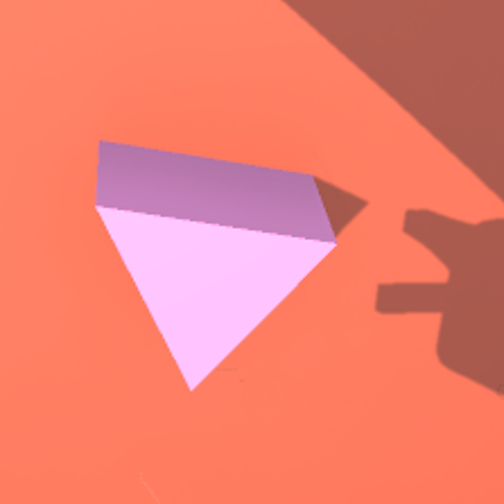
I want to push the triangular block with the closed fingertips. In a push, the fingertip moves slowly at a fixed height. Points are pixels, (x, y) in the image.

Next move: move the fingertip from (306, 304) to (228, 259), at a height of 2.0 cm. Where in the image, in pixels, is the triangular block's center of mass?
(203, 246)

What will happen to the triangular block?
It slides along with almost no turn.
